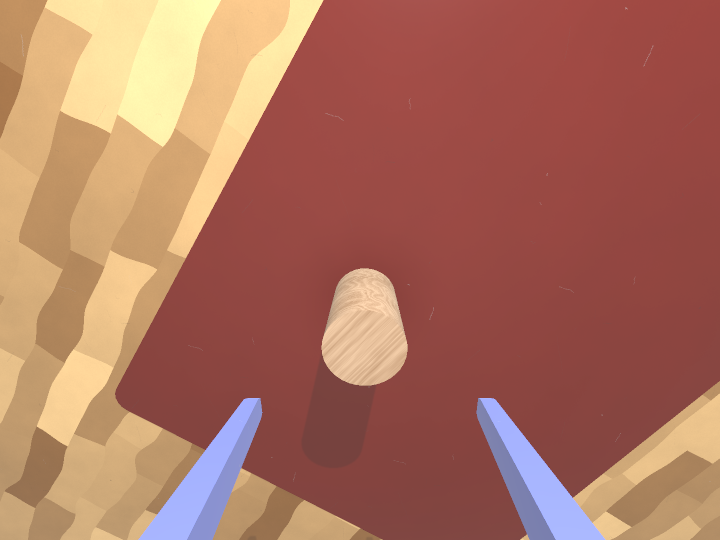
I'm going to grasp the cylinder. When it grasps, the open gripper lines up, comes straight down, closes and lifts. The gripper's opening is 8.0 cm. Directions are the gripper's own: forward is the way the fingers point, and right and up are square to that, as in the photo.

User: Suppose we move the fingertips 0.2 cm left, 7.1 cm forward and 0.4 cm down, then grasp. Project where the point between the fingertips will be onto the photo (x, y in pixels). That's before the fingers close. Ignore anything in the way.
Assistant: (365, 325)

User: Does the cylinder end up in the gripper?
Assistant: Yes.

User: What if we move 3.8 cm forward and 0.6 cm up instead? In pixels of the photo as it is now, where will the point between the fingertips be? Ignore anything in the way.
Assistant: (367, 337)

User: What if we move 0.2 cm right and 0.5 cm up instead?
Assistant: (373, 393)

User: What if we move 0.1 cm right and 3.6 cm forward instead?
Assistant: (370, 351)

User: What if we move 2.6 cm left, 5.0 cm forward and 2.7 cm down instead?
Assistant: (321, 380)

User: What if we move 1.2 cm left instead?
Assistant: (336, 405)

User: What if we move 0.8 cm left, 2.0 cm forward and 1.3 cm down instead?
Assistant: (350, 396)

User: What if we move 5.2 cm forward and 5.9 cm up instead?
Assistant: (366, 223)

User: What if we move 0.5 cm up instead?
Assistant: (368, 394)
